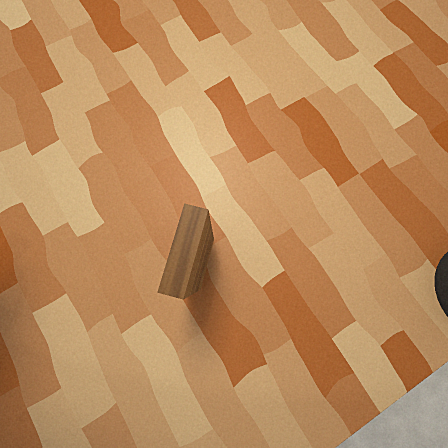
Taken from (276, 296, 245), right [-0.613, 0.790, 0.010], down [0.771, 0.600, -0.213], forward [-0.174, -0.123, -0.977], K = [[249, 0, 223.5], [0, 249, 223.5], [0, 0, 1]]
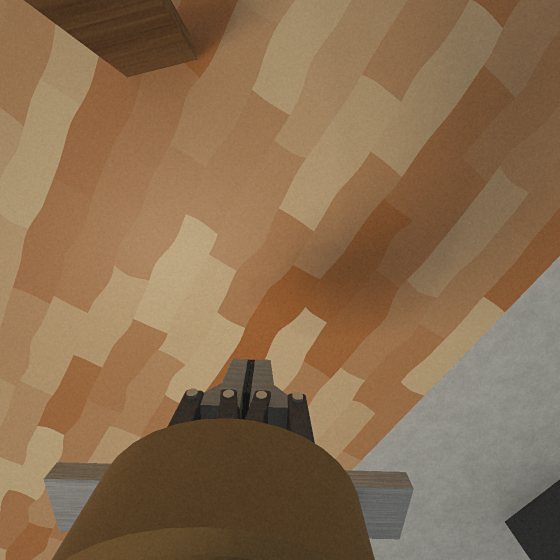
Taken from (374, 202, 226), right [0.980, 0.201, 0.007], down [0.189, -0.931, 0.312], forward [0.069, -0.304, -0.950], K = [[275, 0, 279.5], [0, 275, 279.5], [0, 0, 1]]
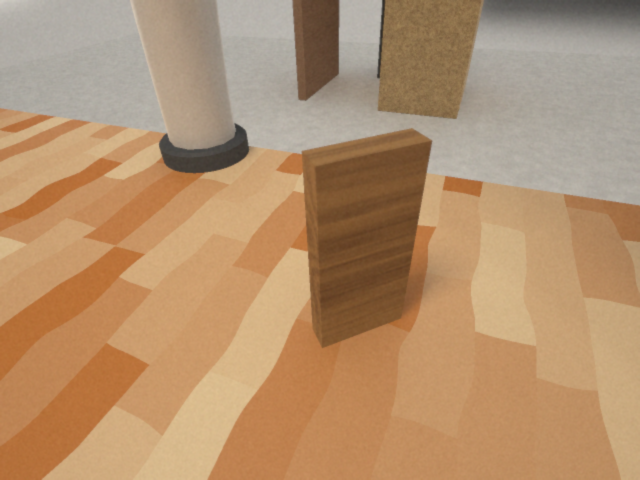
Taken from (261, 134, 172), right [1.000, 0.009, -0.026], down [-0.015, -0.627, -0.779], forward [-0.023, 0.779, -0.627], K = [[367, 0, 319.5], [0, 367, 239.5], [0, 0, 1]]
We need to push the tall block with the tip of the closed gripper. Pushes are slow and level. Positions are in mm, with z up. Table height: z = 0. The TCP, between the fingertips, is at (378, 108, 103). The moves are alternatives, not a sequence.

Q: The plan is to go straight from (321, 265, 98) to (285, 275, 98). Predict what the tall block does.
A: It starts to tip over.

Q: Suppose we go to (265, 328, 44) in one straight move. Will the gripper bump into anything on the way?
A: Yes.

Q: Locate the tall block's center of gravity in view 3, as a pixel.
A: (361, 251)
